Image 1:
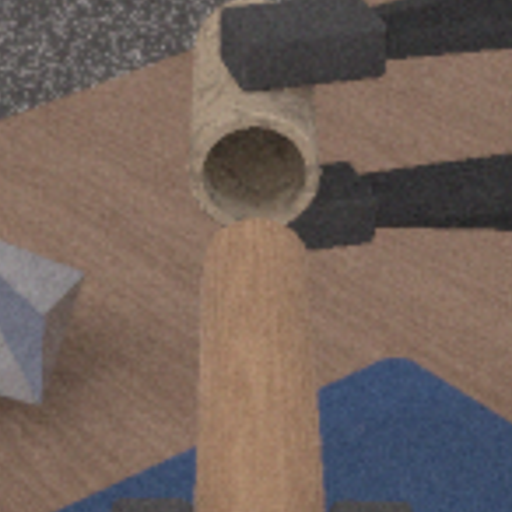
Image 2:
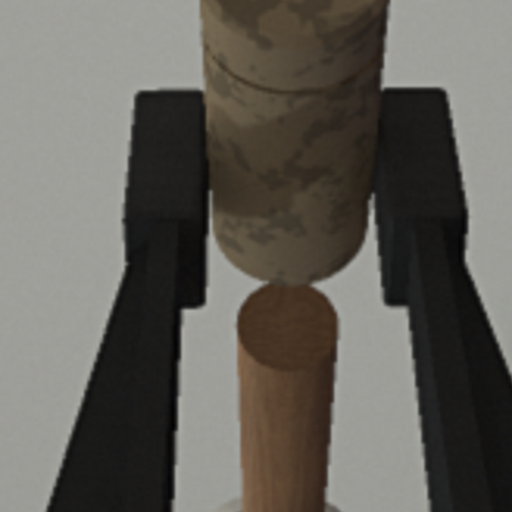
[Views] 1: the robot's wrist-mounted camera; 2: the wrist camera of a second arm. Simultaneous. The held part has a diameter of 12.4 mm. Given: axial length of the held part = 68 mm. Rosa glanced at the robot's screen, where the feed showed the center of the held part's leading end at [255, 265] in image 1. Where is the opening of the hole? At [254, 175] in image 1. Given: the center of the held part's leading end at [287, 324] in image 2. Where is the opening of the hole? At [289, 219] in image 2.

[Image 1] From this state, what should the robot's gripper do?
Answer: It's lined up and straight, so guide it straight in.
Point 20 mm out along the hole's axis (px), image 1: [255, 250]
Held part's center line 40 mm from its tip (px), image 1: [258, 464]
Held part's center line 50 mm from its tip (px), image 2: [284, 490]
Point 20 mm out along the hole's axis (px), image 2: [287, 310]
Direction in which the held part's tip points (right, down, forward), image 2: [-0.02, -0.63, -0.78]
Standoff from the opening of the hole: 24 mm
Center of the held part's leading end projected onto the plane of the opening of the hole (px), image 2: [289, 219]
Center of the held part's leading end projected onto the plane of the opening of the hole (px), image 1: [254, 175]
